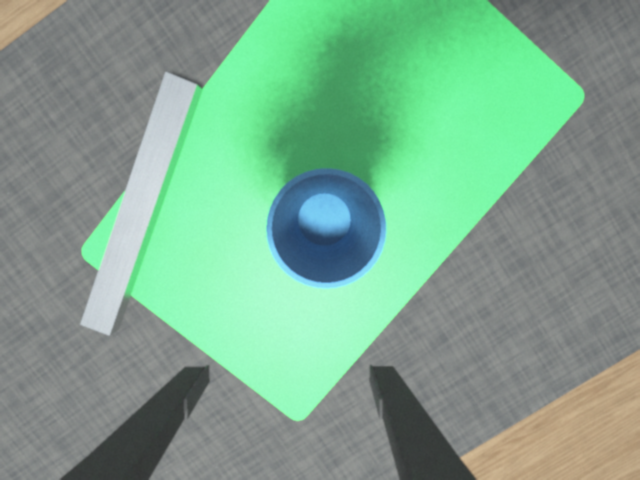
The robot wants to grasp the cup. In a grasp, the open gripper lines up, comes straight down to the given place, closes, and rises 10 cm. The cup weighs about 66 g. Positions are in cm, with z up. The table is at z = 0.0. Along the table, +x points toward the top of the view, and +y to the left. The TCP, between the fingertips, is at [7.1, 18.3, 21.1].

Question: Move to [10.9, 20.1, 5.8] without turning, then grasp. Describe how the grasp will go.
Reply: It's held firmly, and lifts cleanly.
